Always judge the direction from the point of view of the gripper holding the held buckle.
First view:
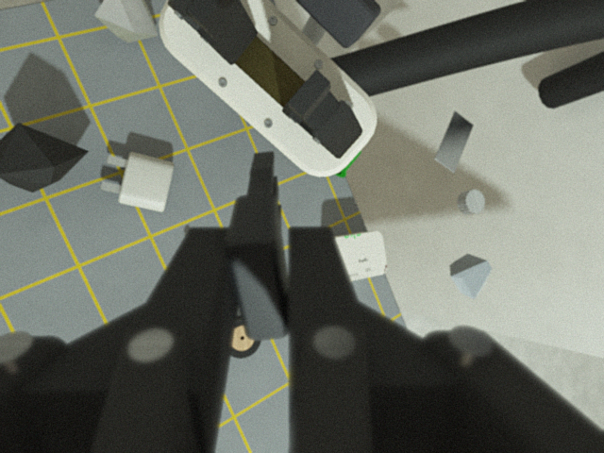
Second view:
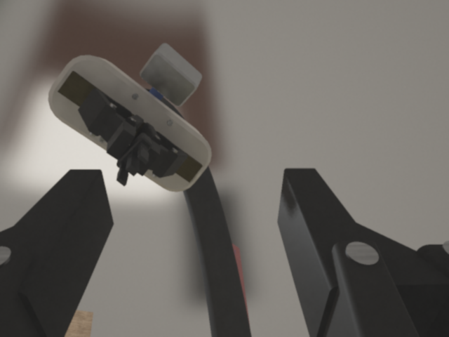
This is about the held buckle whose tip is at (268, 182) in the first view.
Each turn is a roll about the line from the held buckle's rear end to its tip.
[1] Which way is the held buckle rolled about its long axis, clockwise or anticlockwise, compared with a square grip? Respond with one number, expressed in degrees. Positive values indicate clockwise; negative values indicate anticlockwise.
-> -6
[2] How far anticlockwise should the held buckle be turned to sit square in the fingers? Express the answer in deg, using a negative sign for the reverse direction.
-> -6
